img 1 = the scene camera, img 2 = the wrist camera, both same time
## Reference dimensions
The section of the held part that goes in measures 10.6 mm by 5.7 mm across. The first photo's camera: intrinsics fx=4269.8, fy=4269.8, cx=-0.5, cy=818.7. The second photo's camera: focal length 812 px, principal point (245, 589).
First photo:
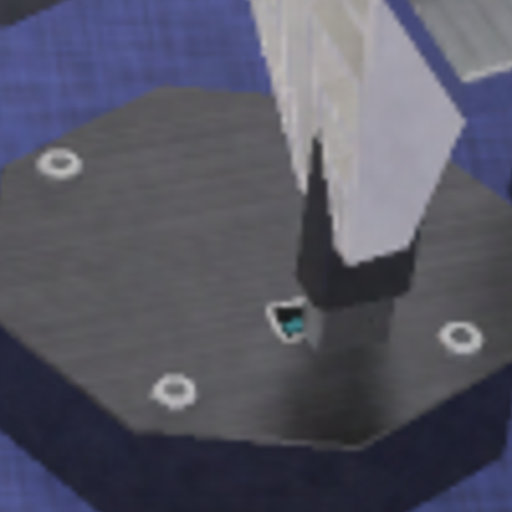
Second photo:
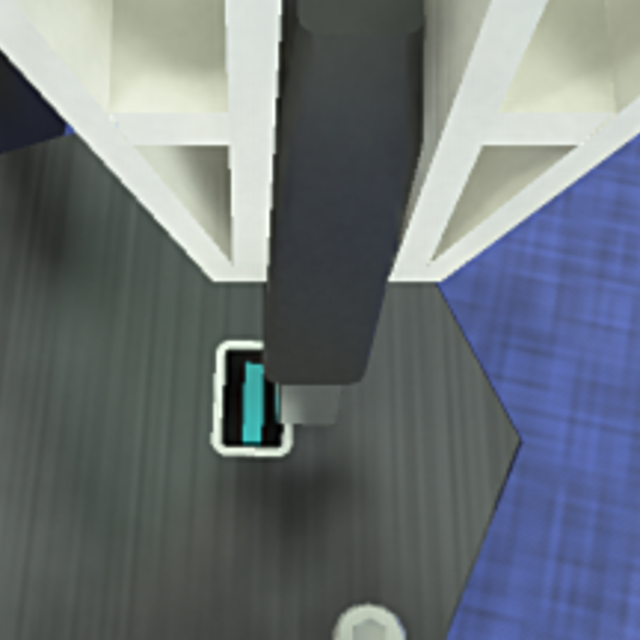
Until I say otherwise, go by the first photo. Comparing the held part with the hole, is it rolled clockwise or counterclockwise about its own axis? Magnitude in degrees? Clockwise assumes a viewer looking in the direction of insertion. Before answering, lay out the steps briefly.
Across its bottom, its midline runs from (308, 343) to (382, 328)
Matched to the hole, that would run from (307, 342) to (382, 329)
So it's rolled about 2° counterclockwise
So: counterclockwise, 2°
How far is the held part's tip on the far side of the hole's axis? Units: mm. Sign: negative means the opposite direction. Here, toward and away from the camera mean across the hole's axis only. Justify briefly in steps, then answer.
The first photo: bottom at (345, 336), hole at (316, 316)
The second photo: bottom at (304, 376), hole at (253, 397)
Let g be the gap along the axis, d the offset away from the first photo's camera, and s the offset to the right in the first photo
s ≈ 4.2 mm
In the first photo it looks -2.1 mm out along the axis: 0.76 g + 0.65 d = -2.1
In the second photo it looks 4.9 mm across the axis (right is positive): -0.89 d + 0.45 s = 4.9
Solving: g = 0.1 mm, d = -3.4 mm
So: -3.4
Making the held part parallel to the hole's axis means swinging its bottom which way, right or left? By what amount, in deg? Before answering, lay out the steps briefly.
Bottom at (345, 336)
10 mm back along its center line: (353, 278)
If it were straight, that would be at (353, 278)
The difference has a component of 0.5 px right
At about 7.67 px/mm, that's 0.5 / 7.67 = 0.1 mm
Its rear end leans asin(0.1 / 10) = 1° that way, so its bottom points left
So: right, 1°
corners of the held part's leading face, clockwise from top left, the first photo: (300, 330), (373, 314), (390, 342), (316, 357)
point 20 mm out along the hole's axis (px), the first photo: (331, 199)
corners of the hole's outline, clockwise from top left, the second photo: (224, 347), (285, 349), (283, 449), (220, 447)
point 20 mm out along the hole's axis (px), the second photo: (255, 248)
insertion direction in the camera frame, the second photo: [0.00, 0.31, 0.95]
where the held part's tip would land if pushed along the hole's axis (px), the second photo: (304, 378)
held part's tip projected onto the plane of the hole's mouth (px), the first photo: (345, 337)
